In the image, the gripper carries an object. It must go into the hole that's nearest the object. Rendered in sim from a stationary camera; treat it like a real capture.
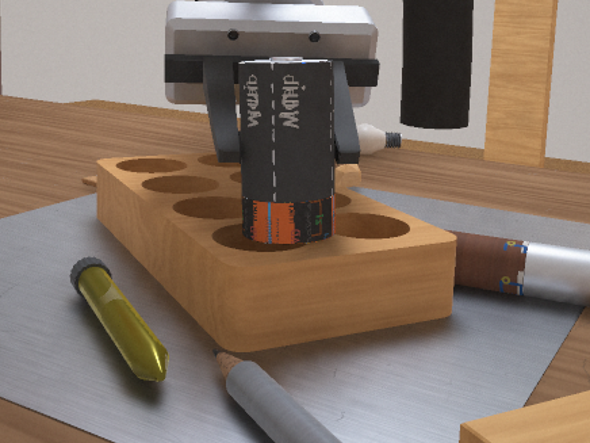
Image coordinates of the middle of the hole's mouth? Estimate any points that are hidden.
(261, 236)
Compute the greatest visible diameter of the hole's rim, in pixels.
99
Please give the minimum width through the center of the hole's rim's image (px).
29
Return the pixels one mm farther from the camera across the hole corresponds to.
0.8
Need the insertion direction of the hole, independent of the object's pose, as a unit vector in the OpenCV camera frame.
[-0.03, 0.99, 0.15]
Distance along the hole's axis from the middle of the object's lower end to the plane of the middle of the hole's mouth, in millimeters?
1.2 mm
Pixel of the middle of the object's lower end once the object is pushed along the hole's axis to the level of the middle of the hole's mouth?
(288, 236)
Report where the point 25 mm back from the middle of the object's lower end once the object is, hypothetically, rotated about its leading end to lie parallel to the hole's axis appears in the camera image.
(291, 164)
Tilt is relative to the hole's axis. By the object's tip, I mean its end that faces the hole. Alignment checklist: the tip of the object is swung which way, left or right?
right
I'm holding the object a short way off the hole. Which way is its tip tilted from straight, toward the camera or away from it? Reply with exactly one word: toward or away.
toward
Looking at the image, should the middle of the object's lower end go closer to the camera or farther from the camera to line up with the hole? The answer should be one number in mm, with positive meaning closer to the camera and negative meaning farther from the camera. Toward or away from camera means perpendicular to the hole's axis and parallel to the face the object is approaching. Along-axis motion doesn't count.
1.4
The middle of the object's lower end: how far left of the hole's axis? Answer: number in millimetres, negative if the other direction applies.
-9.7
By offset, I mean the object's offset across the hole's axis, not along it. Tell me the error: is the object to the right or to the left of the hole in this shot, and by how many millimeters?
To the right, 9.7 millimeters
